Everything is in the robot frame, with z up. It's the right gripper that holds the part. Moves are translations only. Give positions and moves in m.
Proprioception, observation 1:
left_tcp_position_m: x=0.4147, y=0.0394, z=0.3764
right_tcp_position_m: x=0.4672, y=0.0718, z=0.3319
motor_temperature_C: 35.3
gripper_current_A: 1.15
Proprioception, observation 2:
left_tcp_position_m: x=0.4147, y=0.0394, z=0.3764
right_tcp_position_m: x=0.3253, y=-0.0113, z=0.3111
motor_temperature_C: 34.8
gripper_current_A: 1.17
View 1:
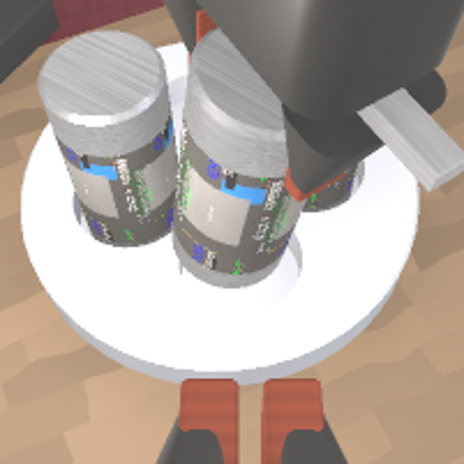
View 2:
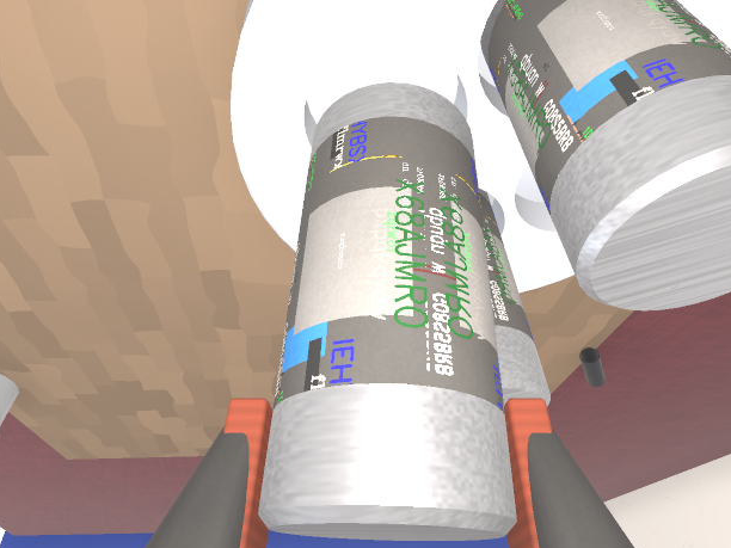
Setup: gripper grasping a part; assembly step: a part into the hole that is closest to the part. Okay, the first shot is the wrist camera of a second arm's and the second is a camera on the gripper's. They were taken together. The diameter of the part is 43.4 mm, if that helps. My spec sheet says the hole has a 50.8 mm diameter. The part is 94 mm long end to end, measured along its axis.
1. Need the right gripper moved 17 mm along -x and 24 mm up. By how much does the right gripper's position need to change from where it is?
x=-0.0170, y=0.0000, z=0.0240

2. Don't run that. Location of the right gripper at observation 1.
x=0.4672, y=0.0718, z=0.3319

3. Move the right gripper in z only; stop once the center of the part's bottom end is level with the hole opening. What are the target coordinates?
x=0.3253, y=-0.0113, z=0.2906
